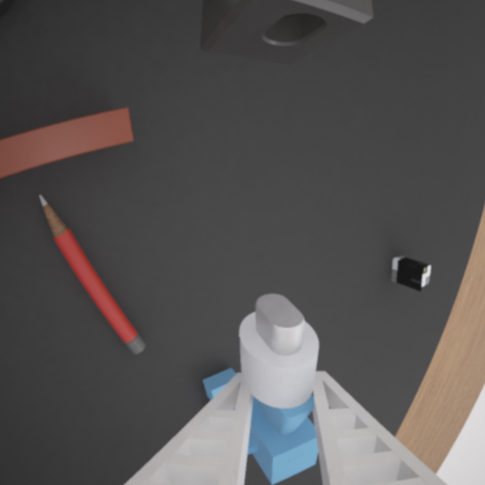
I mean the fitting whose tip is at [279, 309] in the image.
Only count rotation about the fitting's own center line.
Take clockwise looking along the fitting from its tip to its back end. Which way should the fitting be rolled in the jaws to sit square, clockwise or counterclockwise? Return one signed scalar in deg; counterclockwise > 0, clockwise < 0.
-29
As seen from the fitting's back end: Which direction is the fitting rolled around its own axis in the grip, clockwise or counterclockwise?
Clockwise
